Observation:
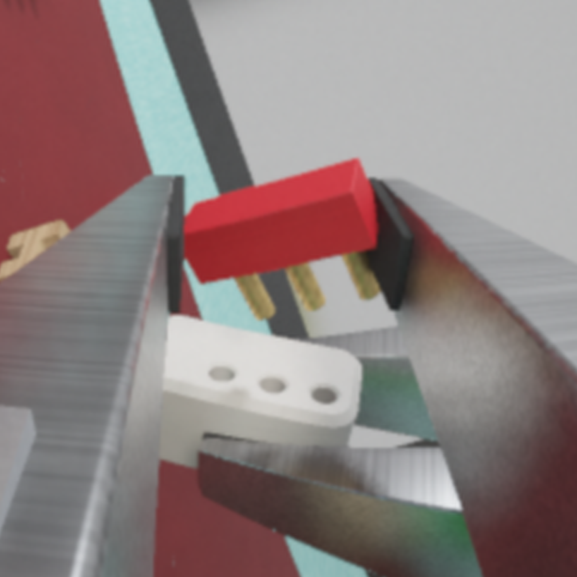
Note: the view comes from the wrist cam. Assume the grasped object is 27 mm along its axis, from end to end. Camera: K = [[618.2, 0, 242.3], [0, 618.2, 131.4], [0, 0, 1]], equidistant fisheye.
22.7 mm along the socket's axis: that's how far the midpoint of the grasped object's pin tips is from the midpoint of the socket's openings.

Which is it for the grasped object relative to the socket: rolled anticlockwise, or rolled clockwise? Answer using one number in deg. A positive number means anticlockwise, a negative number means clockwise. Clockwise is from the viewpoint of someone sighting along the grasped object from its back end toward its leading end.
-3

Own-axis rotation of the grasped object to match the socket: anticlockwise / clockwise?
Anticlockwise

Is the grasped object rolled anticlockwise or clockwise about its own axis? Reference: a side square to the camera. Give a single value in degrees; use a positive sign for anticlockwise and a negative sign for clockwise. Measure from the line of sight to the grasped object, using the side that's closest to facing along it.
-25

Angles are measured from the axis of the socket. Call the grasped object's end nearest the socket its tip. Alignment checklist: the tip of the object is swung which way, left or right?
right

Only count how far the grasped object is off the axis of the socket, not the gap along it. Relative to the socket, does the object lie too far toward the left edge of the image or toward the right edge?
It lies too far toward the right edge.

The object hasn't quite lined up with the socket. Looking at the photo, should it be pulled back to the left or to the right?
It should be pulled back to the left.

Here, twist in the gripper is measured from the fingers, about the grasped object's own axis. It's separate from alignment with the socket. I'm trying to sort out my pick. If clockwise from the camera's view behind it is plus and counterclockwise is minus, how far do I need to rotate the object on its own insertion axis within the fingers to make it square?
-19°

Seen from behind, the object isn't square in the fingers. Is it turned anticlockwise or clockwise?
clockwise

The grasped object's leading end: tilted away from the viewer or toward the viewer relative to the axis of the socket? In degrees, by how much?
9° away

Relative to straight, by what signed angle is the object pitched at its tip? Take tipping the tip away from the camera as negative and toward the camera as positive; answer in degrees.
-9°

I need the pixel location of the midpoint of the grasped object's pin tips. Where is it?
(315, 303)

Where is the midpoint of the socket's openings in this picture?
(272, 383)

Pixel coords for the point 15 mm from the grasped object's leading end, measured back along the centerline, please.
(288, 248)

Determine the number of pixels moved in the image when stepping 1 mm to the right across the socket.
4.4

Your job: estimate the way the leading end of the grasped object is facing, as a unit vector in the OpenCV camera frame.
[0.41, 0.86, 0.31]

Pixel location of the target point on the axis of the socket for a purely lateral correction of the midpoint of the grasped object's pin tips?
(286, 301)

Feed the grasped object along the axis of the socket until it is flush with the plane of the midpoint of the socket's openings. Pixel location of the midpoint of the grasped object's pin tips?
(299, 385)

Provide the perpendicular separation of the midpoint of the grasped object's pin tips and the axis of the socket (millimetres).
6
